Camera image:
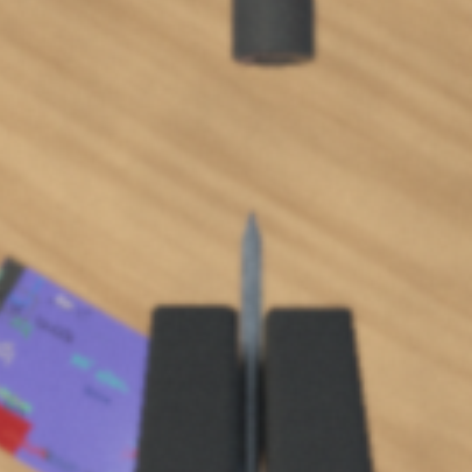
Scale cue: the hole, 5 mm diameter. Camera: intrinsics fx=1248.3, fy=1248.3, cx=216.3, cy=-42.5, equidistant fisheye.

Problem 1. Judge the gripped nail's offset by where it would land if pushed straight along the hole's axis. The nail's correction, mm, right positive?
2.6 mm
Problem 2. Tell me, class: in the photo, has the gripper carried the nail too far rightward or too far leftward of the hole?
It has carried it too far leftward.
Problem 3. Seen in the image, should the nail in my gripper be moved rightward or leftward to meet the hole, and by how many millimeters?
Rightward, 2.6 mm
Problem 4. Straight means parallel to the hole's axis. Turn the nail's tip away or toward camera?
toward
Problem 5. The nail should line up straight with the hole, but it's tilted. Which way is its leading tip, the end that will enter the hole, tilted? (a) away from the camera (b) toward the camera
a
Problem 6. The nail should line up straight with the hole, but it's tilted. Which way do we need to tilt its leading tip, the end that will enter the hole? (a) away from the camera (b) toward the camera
b
